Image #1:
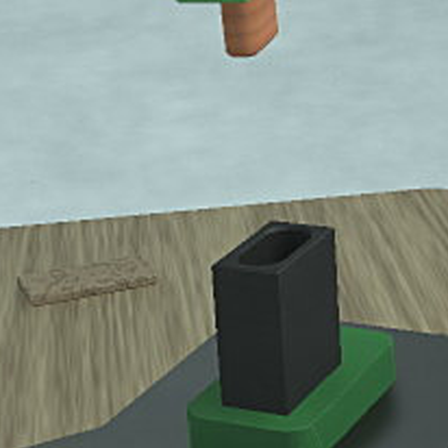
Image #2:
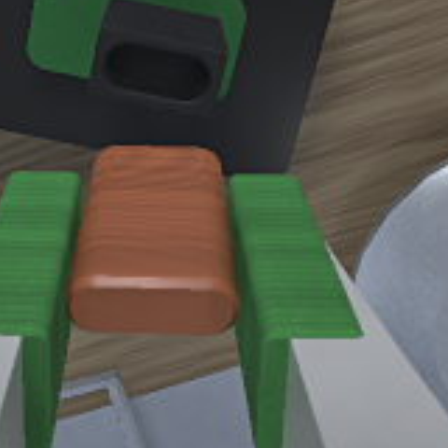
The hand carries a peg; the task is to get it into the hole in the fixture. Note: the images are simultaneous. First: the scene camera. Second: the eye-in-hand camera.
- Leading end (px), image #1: (252, 45)
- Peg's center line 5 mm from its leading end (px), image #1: (250, 19)
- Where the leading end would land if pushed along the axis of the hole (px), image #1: (266, 246)
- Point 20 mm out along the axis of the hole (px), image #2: (154, 108)
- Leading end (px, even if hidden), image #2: (157, 166)
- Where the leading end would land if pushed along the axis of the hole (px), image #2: (161, 80)
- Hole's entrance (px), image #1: (274, 245)
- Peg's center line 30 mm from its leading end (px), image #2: (152, 294)
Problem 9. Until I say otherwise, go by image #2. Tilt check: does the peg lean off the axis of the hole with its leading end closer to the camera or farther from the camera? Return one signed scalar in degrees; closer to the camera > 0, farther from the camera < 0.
2
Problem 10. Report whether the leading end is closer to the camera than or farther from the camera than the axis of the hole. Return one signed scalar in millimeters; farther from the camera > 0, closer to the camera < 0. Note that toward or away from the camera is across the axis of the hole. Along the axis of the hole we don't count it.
1.3
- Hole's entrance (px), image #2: (157, 73)
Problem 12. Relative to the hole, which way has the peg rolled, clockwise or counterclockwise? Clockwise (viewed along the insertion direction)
Counterclockwise
